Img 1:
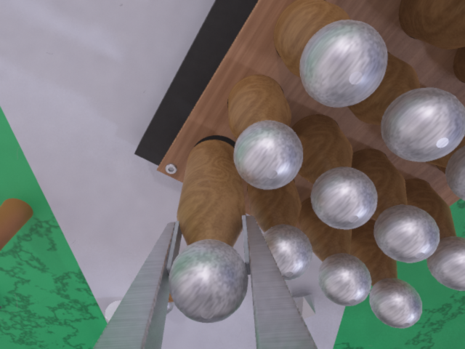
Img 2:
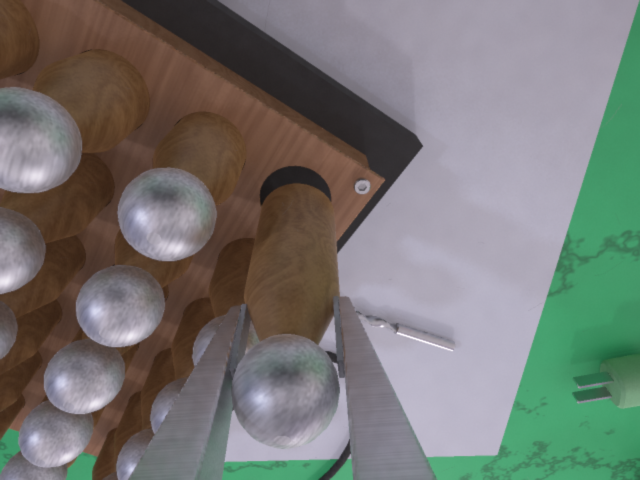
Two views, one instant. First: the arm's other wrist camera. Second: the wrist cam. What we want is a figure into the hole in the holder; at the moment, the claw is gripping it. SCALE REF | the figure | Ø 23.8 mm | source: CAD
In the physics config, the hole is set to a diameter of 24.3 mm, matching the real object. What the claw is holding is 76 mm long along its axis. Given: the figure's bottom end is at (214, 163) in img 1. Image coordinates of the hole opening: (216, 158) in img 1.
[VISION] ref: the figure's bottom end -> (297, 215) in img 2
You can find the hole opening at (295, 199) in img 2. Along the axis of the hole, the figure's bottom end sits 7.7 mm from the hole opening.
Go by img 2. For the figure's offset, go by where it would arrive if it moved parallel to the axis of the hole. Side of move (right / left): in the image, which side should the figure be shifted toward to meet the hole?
Left
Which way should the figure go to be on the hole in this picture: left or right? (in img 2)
left
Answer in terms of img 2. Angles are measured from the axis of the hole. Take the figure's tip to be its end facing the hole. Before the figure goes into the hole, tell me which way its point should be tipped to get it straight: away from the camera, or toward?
Away
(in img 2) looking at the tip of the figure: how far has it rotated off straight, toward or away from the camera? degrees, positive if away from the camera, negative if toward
-4°
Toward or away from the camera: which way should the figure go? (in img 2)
Toward the camera
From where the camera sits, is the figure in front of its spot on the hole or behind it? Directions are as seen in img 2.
behind
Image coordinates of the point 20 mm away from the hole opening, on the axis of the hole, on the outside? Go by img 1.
(215, 182)
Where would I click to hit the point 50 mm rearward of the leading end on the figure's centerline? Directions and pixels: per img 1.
(210, 240)
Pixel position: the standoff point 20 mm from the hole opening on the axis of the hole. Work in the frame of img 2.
(292, 229)
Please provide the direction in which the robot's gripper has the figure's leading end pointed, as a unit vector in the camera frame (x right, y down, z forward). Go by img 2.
[0.01, -0.58, 0.81]
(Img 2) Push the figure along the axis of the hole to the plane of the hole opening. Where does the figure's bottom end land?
(298, 204)
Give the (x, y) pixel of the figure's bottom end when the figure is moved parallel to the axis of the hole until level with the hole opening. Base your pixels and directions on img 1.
(214, 154)
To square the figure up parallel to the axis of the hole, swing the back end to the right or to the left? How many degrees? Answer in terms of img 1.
0 degrees
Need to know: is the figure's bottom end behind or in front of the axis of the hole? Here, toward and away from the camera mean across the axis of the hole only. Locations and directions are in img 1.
In front
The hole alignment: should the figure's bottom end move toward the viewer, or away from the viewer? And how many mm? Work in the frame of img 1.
Away, 1.9 mm
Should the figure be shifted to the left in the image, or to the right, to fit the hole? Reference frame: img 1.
It should be shifted to the right.
